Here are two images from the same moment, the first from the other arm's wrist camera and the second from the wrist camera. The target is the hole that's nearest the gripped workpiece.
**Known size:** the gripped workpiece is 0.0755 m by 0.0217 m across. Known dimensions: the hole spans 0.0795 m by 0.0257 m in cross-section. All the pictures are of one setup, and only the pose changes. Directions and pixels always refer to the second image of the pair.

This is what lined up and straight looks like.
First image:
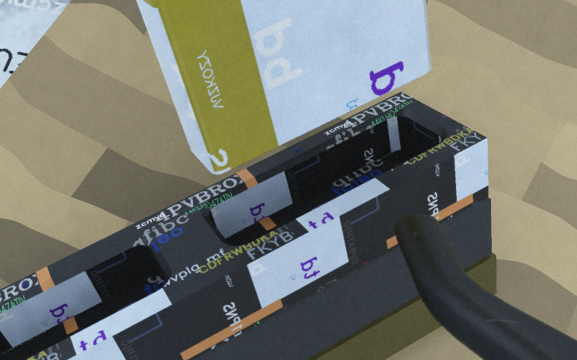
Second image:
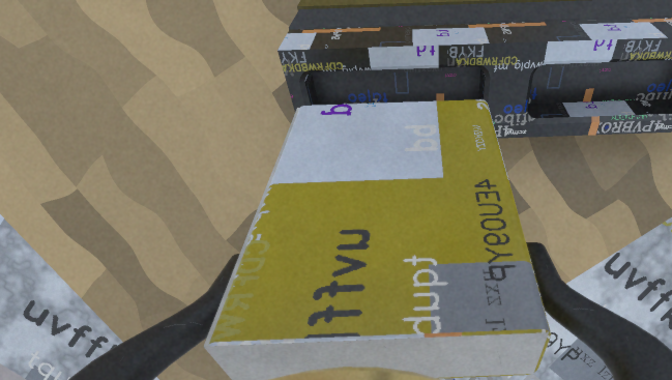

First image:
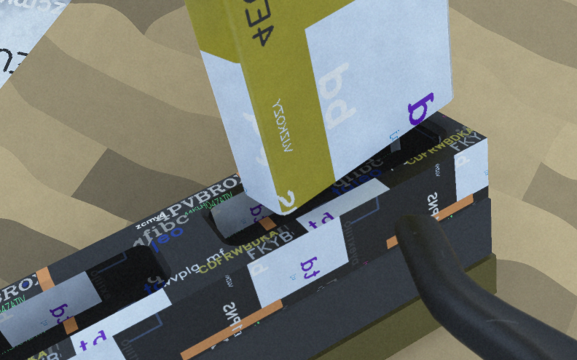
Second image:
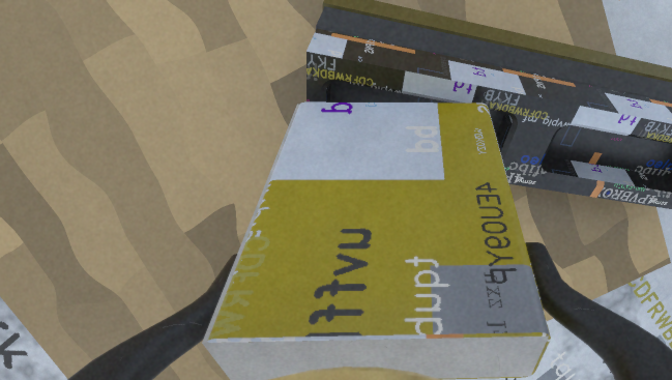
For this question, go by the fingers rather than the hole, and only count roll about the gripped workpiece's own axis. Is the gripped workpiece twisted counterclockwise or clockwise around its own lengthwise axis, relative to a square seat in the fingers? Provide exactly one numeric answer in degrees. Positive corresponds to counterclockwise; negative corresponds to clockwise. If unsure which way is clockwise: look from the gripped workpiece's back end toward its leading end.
-2

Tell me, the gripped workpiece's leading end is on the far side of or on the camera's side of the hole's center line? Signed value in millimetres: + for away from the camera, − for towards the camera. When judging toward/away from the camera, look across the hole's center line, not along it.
-3.7
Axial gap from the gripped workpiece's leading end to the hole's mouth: 6.3 mm
